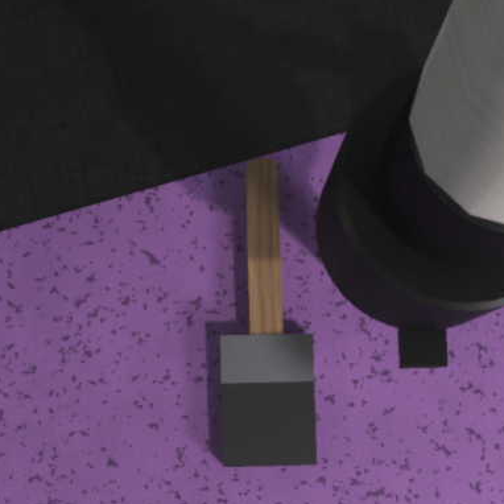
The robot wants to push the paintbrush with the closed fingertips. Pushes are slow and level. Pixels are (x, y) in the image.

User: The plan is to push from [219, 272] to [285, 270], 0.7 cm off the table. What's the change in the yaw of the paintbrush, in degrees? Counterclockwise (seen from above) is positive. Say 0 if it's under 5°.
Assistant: -18
